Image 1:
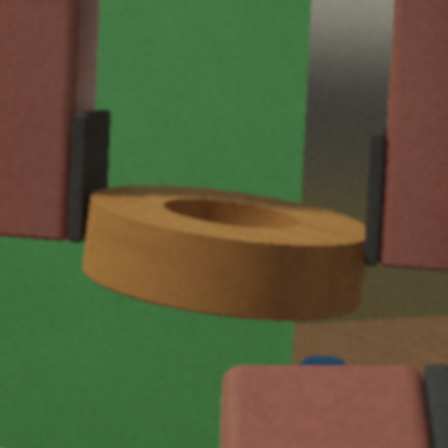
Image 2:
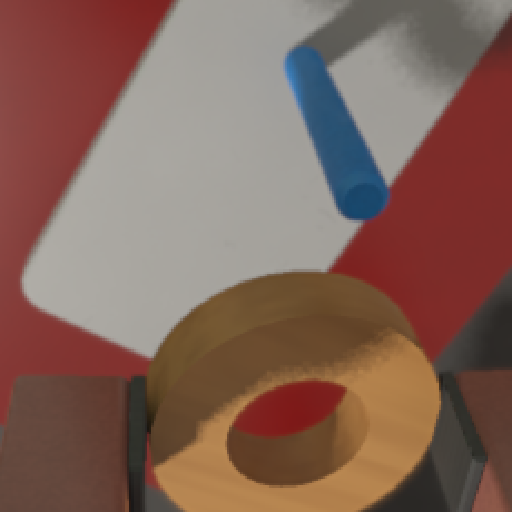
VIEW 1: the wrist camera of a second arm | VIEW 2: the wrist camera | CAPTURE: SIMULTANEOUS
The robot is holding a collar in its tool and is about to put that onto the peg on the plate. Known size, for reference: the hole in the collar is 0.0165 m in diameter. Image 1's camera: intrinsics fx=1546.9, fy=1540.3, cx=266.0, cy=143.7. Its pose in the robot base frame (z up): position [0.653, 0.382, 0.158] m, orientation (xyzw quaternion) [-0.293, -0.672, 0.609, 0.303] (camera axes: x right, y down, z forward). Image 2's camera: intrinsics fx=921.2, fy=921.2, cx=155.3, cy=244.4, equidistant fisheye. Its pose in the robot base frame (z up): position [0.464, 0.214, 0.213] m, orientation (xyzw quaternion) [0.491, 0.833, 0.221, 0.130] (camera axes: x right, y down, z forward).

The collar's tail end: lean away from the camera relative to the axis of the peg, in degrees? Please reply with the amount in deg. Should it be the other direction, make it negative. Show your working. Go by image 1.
Leading end at (222, 283)
10 mm back along its center line: (233, 202)
If it were straight, that would be at (226, 201)
The difference has a component of 0.4 px towards the camera
At about 1.0 px/mm, that's 0.4 / 1.0 = 0.4 mm
Its tail end leans asin(0.4 / 10) = 2° that way, so its leading end points away from the camera
So: -2
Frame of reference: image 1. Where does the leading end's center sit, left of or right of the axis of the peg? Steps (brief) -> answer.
Leading end at (222, 283), peg at (324, 359)
Gap along the axis ≈ 12.1 mm
Pushed straight on, it lands at (217, 383)
Its miss has a component of 105.1 px left
Scale that way ≈ 7.98 px/mm
Offset = 105.1 / 7.98 = 13.2 mm
So: left
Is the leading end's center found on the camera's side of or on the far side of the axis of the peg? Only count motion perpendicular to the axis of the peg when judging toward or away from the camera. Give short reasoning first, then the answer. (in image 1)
Image 1: leading end at (222, 283), peg at (324, 359)
Image 2: leading end at (283, 386), peg at (363, 200)
Let g be the gap along the axis, d the offset away from image 1's camera, and s the offset to the right in image 1
s ≈ -13.2 mm
In image 1 it looks 8.2 mm out along the axis: 0.98 g + 0.21 d + 0.01 s = 8.2
In image 2 it looks 16.6 mm out along the axis: 0.5 g - 0.83 d + 0.25 s = 16.6
Solving: g = 12.1 mm, d = -16.7 mm
So: camera's side
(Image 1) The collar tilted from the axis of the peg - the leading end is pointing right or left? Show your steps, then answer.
Leading end at (222, 283)
10 mm back along its center line: (233, 202)
If it were straight, that would be at (226, 201)
The difference has a component of 7.1 px right
At about 8.41 px/mm, that's 7.1 / 8.41 = 0.8 mm
Its tail end leans asin(0.8 / 10) = 5° that way, so its leading end points left
So: left
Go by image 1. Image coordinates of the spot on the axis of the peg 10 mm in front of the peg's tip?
(328, 284)
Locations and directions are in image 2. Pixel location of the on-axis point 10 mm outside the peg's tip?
(381, 241)
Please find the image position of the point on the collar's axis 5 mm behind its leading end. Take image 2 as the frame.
(292, 414)
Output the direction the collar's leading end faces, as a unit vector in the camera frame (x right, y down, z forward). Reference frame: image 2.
[-0.09, -0.52, 0.85]
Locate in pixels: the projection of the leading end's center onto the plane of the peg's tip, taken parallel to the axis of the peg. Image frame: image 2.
(272, 329)
